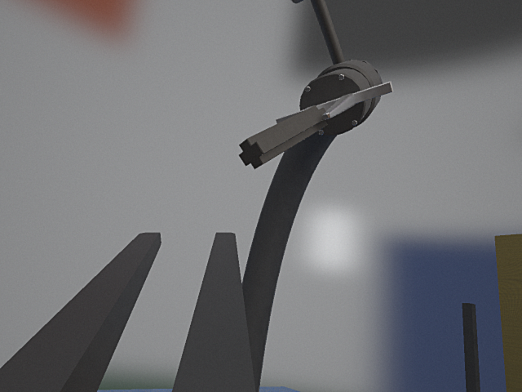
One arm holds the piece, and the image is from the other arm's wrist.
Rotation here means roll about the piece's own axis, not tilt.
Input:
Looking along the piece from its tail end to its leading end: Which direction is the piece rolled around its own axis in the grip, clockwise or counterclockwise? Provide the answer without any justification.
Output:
Clockwise

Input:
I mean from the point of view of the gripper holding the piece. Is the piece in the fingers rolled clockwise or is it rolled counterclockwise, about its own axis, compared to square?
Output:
Clockwise
